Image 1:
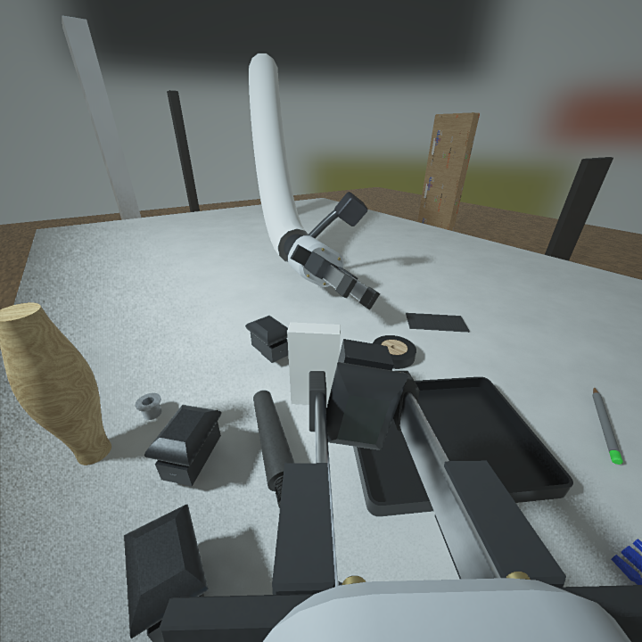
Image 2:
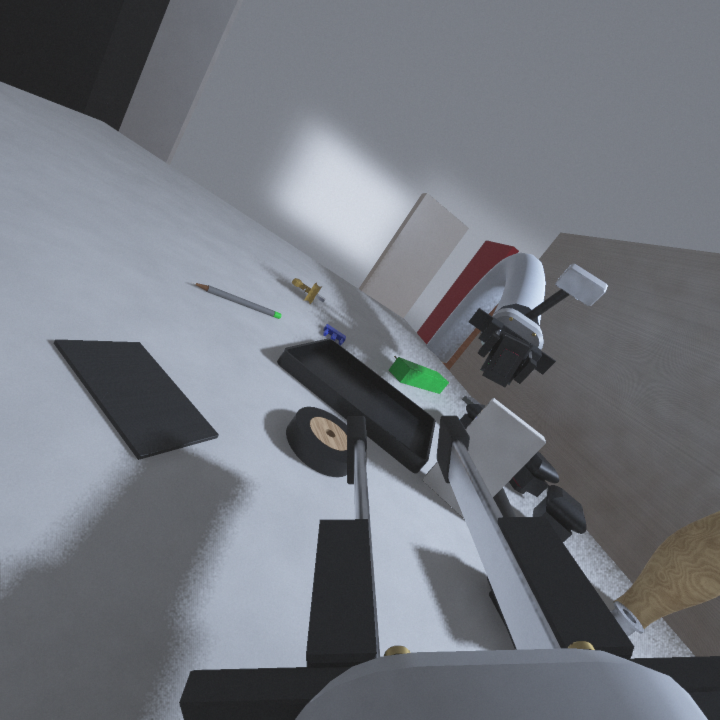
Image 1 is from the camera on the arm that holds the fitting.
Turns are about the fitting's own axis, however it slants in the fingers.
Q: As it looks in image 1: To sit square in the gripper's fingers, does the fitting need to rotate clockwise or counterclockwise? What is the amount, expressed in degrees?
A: 10° counterclockwise

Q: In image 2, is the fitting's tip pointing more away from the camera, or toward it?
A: Toward

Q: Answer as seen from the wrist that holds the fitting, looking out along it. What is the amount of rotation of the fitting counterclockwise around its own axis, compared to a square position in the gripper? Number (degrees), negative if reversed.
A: -10

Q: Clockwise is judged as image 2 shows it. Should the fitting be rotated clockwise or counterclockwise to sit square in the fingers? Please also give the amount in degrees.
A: 10° clockwise
